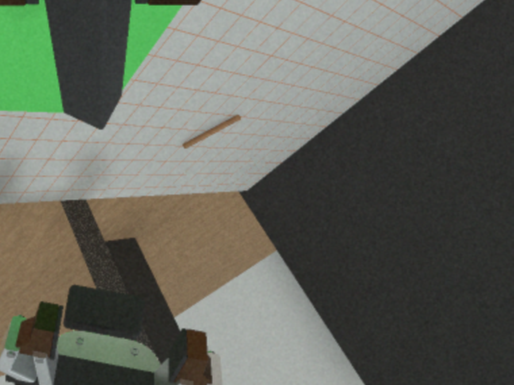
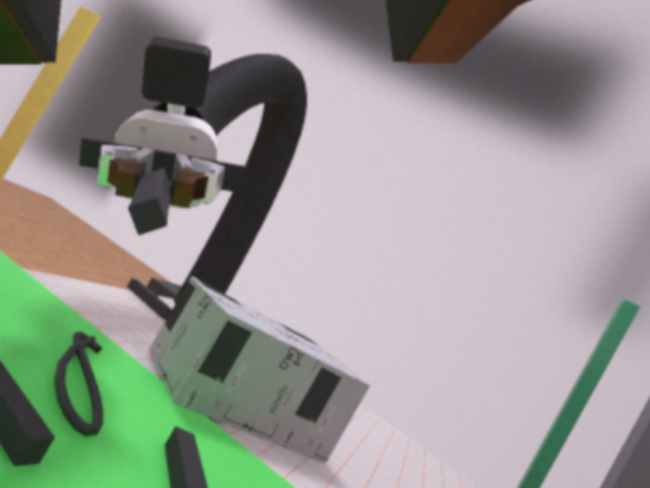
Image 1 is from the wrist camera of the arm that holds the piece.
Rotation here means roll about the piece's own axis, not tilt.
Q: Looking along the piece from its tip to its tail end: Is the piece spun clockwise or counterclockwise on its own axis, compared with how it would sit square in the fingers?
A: counterclockwise
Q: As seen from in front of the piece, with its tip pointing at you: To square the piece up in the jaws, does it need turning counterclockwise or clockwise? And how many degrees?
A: clockwise, 28°
